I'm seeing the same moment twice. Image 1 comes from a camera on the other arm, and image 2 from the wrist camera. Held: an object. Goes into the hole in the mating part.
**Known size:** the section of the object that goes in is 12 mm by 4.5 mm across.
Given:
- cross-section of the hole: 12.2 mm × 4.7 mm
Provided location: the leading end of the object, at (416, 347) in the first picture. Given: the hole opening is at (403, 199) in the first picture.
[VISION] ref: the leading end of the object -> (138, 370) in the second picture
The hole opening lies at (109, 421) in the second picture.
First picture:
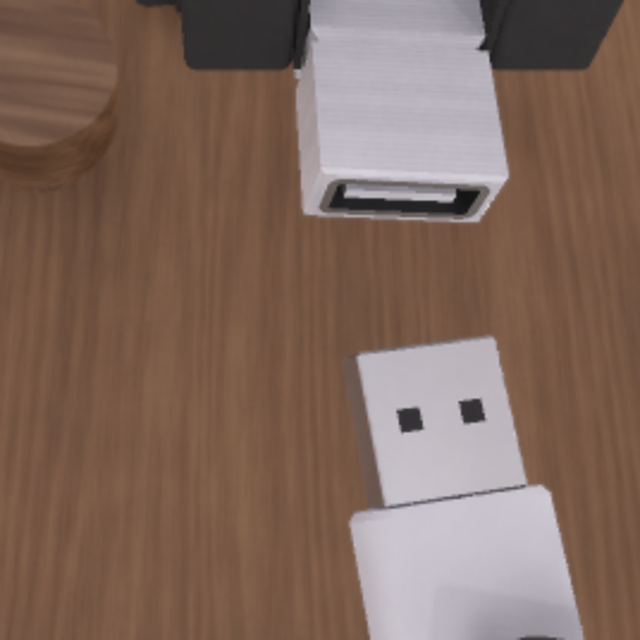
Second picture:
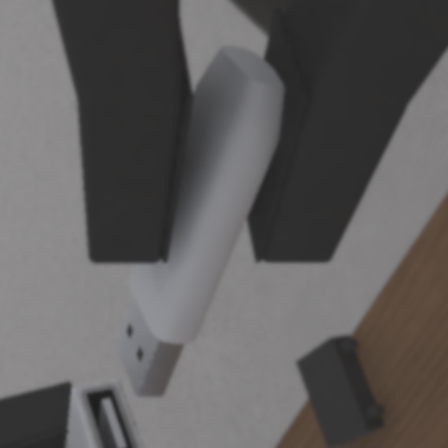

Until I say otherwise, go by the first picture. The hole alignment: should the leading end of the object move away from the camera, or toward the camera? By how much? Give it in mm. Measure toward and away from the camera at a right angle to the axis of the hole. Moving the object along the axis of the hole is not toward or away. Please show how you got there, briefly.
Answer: The first picture: tip at (416, 347), hole at (403, 199)
The second picture: tip at (138, 370), hole at (109, 421)
Let g be the gap along the axis, d the offset away from the first picture's camera, and s the offset to the right in the first picture
s ≈ -0.2 mm
In the first picture it looks 12.2 mm out along the axis: 0.89 g + 0.45 d = 12.2
In the second picture it looks 3.0 mm across the axis (right is positive): 0.75 d - 0.66 s = 3.0
Solving: g = 11.8 mm, d = 3.8 mm
So: 3.8 mm toward
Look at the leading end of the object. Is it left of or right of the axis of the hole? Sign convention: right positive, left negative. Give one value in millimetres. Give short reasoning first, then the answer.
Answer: Tip at (416, 347), hole at (403, 199)
Gap along the axis ≈ 11.7 mm
Pushed straight in, it lands at (402, 219)
Its miss has a component of 2.8 px left
Scale that way ≈ 11.7 px/mm
Offset = 2.8 / 11.7 = 0.2 mm
So: -0.2
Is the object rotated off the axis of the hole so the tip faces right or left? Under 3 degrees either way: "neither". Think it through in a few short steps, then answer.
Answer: Tip at (416, 347)
20 mm back along its center line: (470, 607)
If it were straight, that would be at (445, 606)
The difference has a component of 25.1 px right
At about 13.48 px/mm, that's 25.1 / 13.48 = 1.9 mm
Its rear end leans asin(1.9 / 20) = 5° that way, so its tip points left
So: left
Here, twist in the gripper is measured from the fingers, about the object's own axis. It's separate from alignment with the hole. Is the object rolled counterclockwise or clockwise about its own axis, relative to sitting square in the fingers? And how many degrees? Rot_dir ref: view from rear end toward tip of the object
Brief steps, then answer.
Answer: Across its tip, its midline runs from (348, 356) to (484, 338)
Square in the fingers, that would run from (354, 353) to (476, 340)
So it's rolled about 13° counterclockwise
So: 13 degrees counterclockwise
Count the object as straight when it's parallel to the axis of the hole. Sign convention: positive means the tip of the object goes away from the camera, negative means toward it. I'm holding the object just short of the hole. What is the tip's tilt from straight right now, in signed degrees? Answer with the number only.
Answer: -15
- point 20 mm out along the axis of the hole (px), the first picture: (429, 432)
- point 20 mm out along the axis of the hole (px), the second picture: (122, 346)
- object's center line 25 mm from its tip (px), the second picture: (188, 238)
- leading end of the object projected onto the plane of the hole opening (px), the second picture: (129, 412)
